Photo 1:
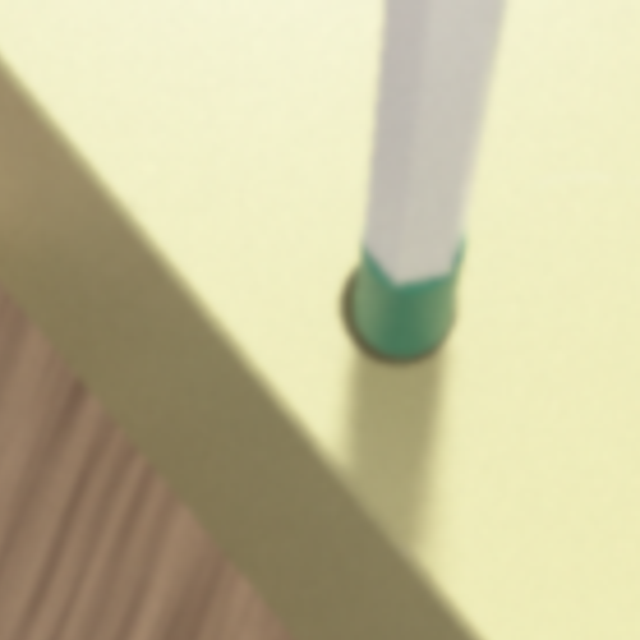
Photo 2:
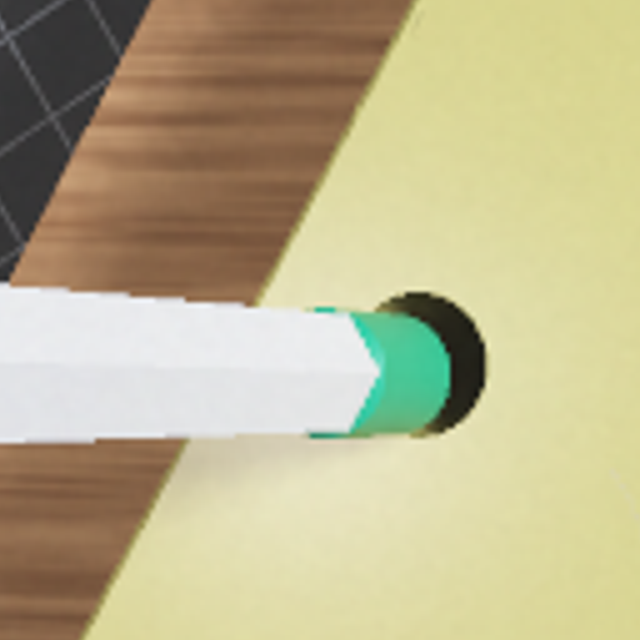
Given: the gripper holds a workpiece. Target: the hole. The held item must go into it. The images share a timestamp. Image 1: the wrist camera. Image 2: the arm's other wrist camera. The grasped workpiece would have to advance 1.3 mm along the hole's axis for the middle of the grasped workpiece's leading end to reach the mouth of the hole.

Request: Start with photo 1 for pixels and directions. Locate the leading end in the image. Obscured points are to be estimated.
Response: (403, 312)
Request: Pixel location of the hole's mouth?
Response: (398, 306)
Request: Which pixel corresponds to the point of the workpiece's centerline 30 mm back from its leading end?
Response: (431, 106)
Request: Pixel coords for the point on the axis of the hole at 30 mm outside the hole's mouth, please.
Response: (445, 100)
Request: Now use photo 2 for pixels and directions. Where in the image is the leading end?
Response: (398, 375)
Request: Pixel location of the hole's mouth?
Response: (418, 364)
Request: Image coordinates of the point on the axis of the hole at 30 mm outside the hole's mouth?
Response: (220, 380)
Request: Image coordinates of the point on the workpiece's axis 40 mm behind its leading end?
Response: (91, 367)
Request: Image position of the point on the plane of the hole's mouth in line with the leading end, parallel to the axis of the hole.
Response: (405, 374)
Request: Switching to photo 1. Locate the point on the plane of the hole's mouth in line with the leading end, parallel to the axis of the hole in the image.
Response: (401, 319)
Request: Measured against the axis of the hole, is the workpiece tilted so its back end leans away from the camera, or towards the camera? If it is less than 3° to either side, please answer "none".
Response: none
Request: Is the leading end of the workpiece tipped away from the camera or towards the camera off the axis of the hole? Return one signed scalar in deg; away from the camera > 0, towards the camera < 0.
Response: 1
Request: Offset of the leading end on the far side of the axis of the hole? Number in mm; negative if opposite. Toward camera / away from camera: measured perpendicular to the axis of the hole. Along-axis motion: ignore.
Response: -0.9
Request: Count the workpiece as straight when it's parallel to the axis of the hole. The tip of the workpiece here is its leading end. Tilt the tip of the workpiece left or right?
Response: Left
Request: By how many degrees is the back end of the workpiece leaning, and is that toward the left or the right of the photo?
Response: 2°, toward the left.
